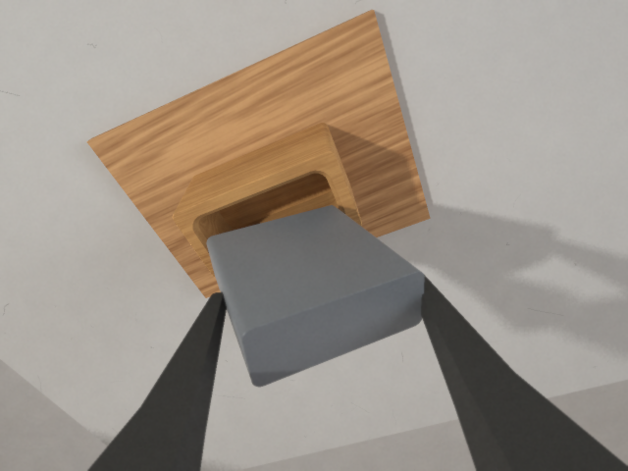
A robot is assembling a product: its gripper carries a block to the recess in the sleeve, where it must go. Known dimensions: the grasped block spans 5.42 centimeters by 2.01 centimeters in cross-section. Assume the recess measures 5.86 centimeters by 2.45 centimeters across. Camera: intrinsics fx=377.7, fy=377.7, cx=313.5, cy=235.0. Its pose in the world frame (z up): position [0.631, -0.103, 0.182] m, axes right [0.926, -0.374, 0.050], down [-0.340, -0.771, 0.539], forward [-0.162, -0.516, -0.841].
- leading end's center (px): (277, 242)
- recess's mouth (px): (269, 221)
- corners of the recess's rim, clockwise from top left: (192, 222), (323, 171), (343, 220), (222, 265)
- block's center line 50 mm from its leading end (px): (329, 310)
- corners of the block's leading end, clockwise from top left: (204, 237), (336, 203), (339, 245), (216, 282)
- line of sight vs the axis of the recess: 30.7°
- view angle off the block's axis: 30.5°
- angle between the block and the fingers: 21.1°
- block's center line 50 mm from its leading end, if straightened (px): (272, 335)
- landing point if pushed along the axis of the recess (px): (278, 228)

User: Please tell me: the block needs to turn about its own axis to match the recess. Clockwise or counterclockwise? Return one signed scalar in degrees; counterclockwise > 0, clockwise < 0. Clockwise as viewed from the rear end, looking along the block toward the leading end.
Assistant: +17.6

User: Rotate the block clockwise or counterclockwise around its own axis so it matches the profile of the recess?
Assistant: counterclockwise

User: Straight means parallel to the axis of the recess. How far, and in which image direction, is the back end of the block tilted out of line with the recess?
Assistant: 18.8° to the right

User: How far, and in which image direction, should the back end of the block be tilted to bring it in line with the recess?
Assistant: 18.8° to the left

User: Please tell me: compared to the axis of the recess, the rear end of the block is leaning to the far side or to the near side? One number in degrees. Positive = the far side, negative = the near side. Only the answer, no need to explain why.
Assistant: -9.9

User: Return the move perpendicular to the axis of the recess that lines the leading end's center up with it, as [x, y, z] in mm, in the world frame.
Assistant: [-2.1, 4.8, 0.0]

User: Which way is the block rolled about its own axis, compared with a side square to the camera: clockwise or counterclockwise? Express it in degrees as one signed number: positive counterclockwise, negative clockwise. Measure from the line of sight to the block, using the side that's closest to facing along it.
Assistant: -24.4

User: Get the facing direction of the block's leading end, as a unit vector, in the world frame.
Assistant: [-0.36, 0.01, -0.93]

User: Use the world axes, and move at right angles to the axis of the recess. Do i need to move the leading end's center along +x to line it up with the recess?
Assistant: no

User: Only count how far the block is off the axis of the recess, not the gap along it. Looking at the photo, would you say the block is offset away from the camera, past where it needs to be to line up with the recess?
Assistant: Yes
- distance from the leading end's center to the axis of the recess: 0.52 cm
